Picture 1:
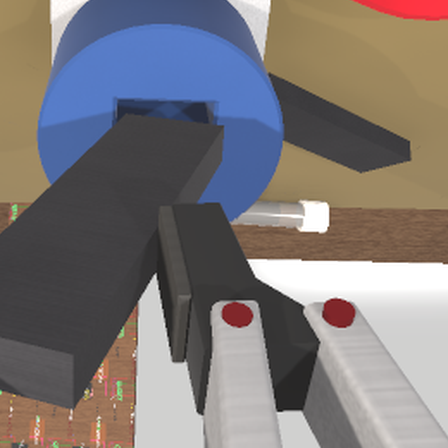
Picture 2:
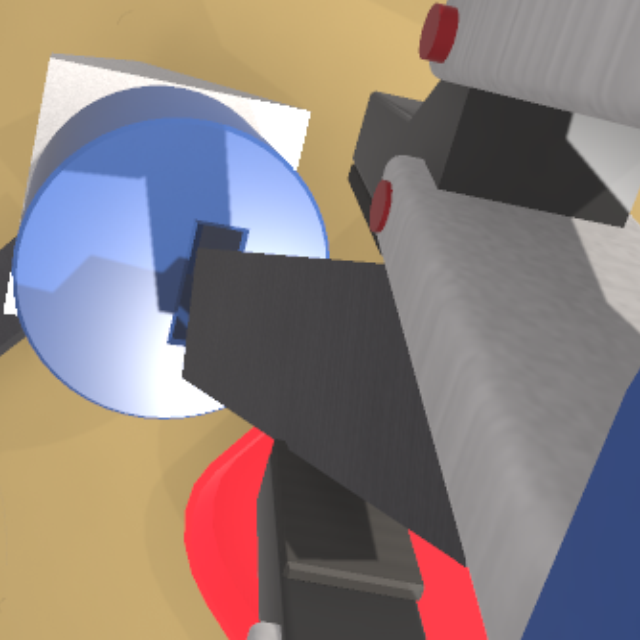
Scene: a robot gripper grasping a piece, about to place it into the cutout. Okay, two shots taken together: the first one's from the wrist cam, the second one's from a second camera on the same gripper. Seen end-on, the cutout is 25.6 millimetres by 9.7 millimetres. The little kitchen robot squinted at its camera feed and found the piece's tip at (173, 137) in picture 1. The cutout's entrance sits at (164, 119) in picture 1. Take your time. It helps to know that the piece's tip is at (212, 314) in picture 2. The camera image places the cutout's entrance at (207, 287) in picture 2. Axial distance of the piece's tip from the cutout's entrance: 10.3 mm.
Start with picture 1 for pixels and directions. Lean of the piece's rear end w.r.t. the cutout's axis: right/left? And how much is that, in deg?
17° left

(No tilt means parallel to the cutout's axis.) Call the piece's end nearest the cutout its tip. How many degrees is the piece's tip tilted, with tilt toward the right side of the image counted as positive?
17°

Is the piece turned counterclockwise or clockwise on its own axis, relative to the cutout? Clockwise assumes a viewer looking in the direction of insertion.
Counterclockwise

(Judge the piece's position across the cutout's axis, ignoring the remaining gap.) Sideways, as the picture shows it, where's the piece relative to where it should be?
Too far right

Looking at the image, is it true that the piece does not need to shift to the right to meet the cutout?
Yes

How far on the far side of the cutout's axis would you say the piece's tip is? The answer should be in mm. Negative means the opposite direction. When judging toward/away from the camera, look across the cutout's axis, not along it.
0

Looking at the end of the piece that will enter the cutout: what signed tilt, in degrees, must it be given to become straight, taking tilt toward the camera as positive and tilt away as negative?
8°

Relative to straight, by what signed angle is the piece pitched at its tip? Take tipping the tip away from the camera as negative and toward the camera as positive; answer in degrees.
-8°
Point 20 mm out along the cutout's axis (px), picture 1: (167, 154)
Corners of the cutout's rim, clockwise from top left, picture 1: (116, 100), (215, 104), (211, 137), (115, 134)
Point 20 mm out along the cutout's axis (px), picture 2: (222, 325)
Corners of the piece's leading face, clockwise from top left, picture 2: (197, 247), (242, 253), (227, 381), (181, 377)
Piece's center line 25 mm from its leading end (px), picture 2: (254, 328)
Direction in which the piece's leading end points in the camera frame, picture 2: [-0.29, 0.05, 0.96]
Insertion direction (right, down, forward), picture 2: [-0.15, -0.24, 0.96]
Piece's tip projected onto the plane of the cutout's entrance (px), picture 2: (205, 295)
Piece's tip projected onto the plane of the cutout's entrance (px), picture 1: (171, 119)

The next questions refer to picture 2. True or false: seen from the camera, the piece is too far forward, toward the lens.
False

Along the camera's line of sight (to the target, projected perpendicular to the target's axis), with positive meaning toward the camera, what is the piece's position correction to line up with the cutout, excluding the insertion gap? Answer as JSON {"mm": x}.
{"mm": 2}

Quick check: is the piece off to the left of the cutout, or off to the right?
It's off to the left.
